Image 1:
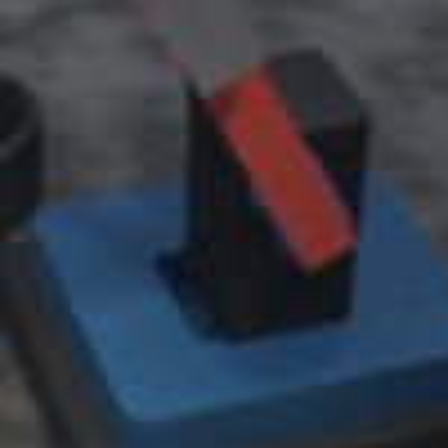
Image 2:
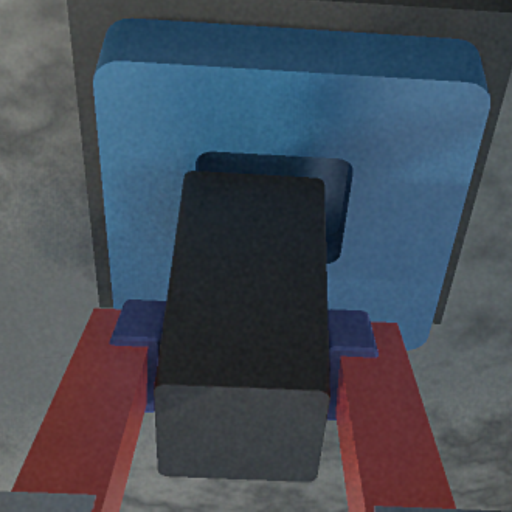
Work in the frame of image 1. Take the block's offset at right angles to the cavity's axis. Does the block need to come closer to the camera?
No.
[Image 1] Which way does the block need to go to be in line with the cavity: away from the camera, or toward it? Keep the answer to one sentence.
It needs to go away from the camera.
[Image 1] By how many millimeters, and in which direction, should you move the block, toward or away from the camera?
2 mm away from the camera
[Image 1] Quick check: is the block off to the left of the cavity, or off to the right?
It's off to the right.
